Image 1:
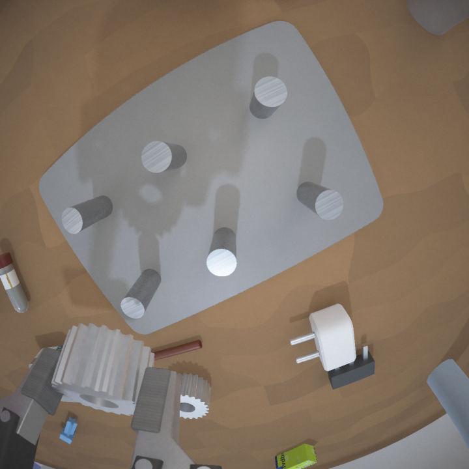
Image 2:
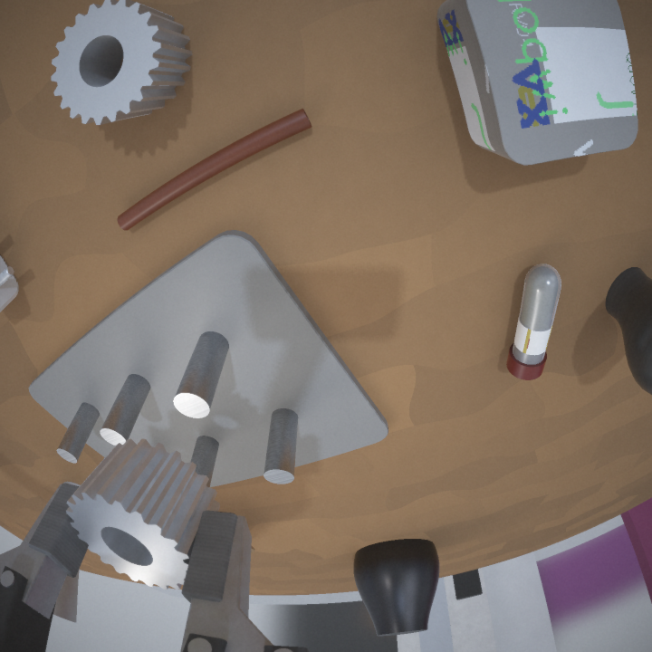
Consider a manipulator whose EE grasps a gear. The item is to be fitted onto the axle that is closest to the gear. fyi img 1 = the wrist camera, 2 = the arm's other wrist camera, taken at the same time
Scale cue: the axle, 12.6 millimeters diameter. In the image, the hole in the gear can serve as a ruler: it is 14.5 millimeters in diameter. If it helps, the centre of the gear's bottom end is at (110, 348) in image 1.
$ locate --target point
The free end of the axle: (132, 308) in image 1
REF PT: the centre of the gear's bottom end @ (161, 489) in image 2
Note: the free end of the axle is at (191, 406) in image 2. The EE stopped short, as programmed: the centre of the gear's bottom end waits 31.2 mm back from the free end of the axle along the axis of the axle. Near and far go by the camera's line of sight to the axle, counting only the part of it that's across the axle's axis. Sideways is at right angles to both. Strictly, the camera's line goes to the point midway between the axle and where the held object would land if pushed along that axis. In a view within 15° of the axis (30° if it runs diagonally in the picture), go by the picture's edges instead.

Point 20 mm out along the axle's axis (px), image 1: (117, 333)
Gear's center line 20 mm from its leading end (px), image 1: (100, 395)
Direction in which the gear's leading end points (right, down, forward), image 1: [-0.05, -0.60, 0.80]
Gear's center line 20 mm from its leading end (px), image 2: (130, 540)
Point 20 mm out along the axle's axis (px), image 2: (175, 456)
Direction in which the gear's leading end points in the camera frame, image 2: [0.05, -0.29, 0.96]
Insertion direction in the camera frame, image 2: [0.00, -0.60, 0.80]
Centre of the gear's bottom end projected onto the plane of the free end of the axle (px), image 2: (187, 408)
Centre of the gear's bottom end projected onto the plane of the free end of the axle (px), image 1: (135, 306)
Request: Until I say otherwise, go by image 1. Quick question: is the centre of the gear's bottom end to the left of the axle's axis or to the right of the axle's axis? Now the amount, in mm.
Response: Right, 0.8 mm
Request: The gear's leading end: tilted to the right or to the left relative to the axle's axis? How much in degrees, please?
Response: Left, 14°
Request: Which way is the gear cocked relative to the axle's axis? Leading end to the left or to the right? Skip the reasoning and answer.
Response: Left
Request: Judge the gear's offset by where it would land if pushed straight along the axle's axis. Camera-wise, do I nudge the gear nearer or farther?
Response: farther
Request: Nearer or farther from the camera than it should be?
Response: nearer
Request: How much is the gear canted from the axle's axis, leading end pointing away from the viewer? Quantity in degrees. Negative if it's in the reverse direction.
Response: -14
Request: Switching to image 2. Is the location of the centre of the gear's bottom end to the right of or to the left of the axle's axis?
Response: Left
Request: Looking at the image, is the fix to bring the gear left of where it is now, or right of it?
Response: The fix is to bring it right.
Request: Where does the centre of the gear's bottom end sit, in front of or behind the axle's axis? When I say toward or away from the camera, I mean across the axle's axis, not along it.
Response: Behind
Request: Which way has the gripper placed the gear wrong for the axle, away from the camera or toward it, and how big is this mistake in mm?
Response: Away from the camera, 2.0 mm.
